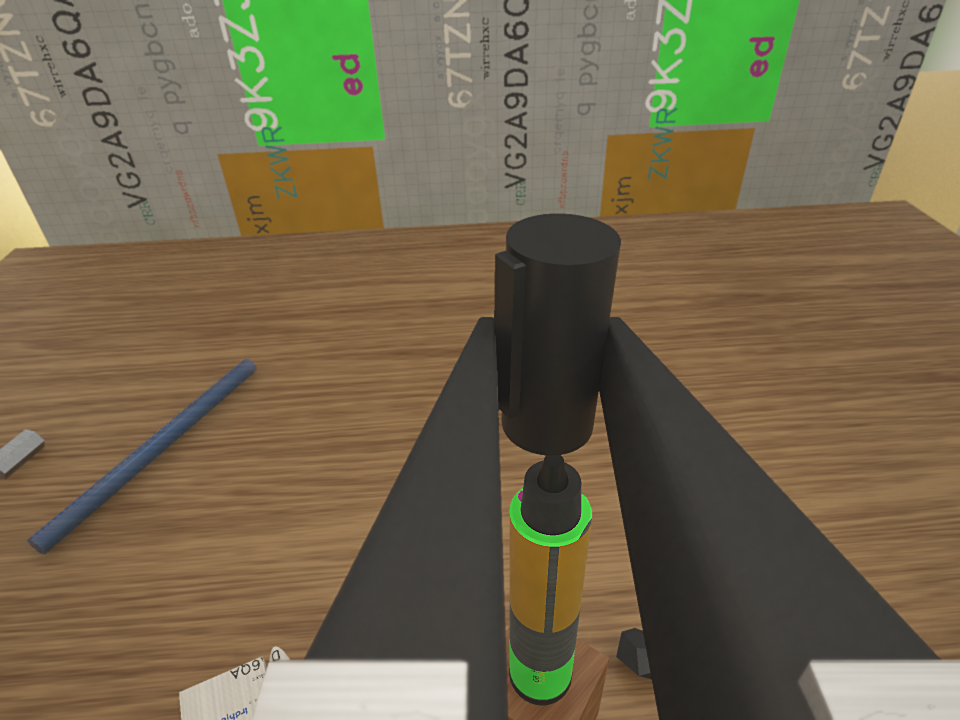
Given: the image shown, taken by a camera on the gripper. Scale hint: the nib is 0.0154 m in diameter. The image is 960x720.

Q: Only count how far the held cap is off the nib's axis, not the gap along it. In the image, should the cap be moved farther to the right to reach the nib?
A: Yes
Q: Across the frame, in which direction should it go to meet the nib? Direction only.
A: right
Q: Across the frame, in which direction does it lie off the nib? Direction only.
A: left
